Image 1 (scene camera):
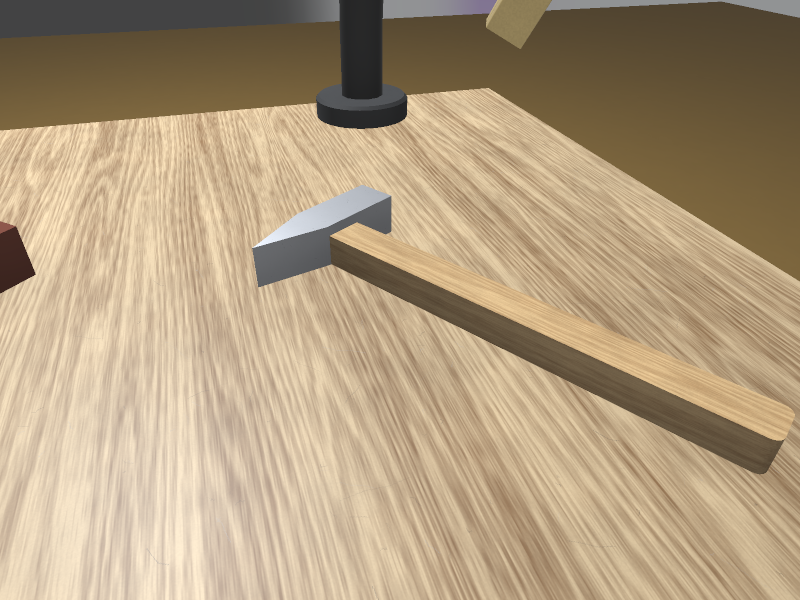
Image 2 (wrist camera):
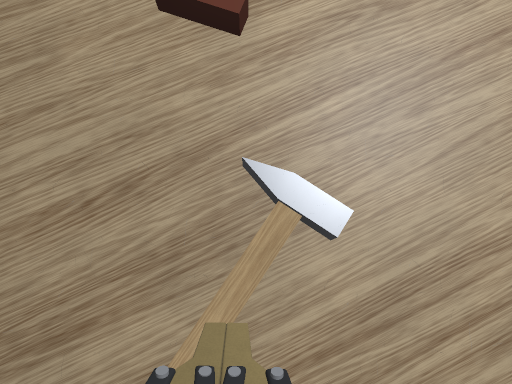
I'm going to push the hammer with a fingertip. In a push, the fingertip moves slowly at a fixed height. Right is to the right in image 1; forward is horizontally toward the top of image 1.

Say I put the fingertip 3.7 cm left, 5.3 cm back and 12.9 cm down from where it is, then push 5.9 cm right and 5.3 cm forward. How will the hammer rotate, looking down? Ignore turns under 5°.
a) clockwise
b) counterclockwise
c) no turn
b
